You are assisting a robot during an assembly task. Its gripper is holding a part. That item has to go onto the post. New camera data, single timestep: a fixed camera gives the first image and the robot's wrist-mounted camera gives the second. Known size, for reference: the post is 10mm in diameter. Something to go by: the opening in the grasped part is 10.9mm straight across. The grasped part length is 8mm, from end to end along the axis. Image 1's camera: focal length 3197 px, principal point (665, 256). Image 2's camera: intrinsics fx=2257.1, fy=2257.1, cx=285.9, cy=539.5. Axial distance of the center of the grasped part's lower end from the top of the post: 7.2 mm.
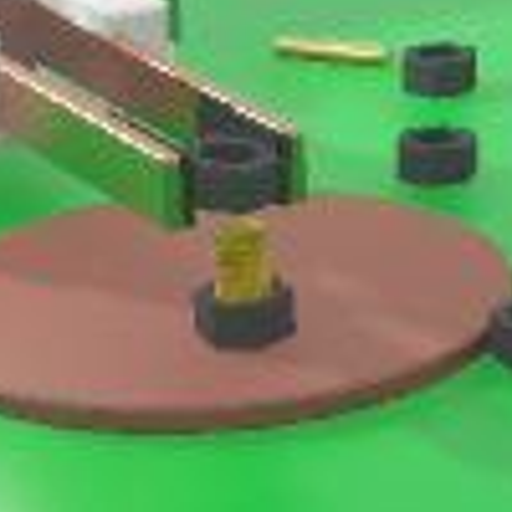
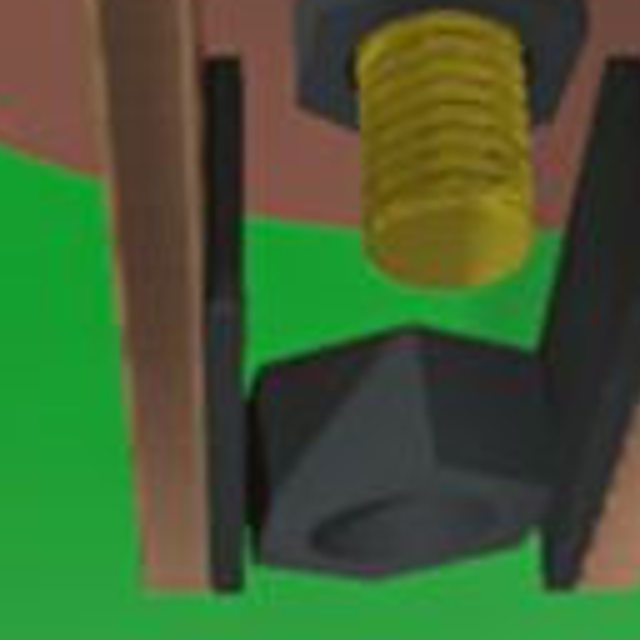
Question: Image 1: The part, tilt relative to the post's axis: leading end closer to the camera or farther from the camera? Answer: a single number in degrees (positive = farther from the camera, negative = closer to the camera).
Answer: 2
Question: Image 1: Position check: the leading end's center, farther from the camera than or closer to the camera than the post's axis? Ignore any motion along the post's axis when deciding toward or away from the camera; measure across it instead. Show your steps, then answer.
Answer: Image 1: leading end at (225, 197), post at (238, 225)
Image 2: leading end at (382, 389), post at (449, 249)
Let g be the gap along the axis, d the offset away from image 1's camera, and s the offset to the right in image 1
s ≈ -2.0 mm
In image 1 it looks 5.2 mm out along the axis: 0.94 g + 0.34 d = 5.2
In image 2 it looks 7.7 mm out along the axis: 0.85 g - 0.44 d + 0.29 s = 7.7
Solving: g = 7.3 mm, d = -4.8 mm
Answer: Closer
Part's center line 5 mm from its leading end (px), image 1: (227, 171)
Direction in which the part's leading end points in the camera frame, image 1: [-0.12, 0.92, 0.36]
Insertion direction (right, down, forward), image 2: [-0.02, -0.91, 0.42]
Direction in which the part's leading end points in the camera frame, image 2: [-0.12, -0.94, 0.33]
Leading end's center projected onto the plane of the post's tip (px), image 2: (378, 280)
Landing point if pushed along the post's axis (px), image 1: (228, 235)
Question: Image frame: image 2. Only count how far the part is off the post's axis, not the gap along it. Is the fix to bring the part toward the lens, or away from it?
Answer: Toward the lens, 3.0 mm.
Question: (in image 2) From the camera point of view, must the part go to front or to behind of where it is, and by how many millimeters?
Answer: To front, 3.0 mm
